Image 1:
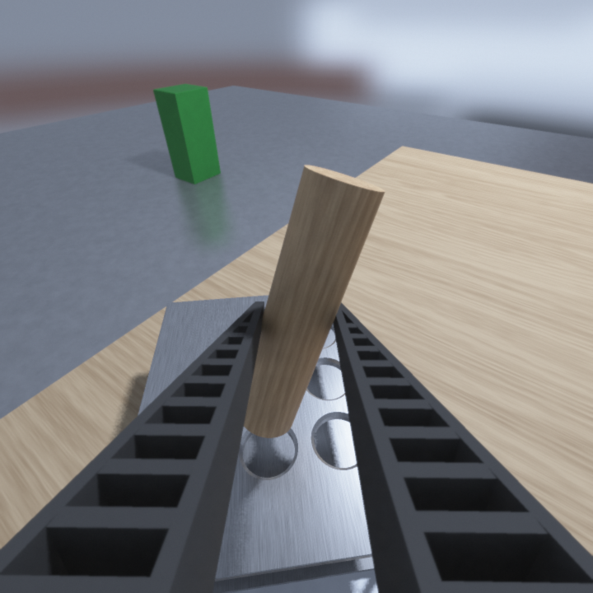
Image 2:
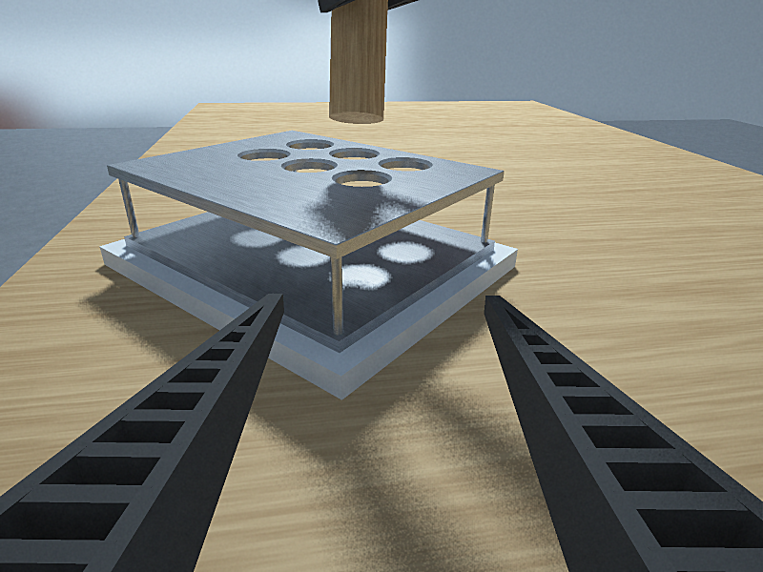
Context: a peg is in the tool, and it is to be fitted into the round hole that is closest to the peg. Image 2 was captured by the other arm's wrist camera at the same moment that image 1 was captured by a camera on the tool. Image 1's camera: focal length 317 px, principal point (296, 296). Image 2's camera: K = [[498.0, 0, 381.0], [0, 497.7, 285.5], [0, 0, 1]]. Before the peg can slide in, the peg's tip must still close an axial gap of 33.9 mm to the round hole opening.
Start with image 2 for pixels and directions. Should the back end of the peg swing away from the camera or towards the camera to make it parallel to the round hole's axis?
Towards
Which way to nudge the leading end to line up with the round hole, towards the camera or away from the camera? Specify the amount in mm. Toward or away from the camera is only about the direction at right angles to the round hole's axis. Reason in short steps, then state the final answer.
Image 2: leading end at (356, 118), round hole at (362, 177)
Image 1: leading end at (266, 413), round hole at (268, 447)
Let g be the gap along the axis, d the offset away from image 2's camera, and s the offset to the right in image 2
s ≈ -3.1 mm
In image 2 it looks 33.6 mm out along the axis: 0.96 g + 0.27 d = 33.6
In image 1 it looks 1.1 mm across the axis (right is positive): 0.81 d + 0.59 s = 1.1
Solving: g = 34.0 mm, d = 3.6 mm
Answer: Towards, 3.6 mm
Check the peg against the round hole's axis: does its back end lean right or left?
Right
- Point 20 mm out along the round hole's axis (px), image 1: (266, 432)
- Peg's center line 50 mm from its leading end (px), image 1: (289, 341)
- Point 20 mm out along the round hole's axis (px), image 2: (361, 144)
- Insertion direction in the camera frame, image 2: [-0.02, 0.88, 0.47]
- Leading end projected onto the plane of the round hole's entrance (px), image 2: (356, 176)
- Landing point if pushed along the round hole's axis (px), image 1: (269, 439)
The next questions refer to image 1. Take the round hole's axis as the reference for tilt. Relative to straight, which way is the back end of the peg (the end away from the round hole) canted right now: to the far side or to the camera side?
Far side
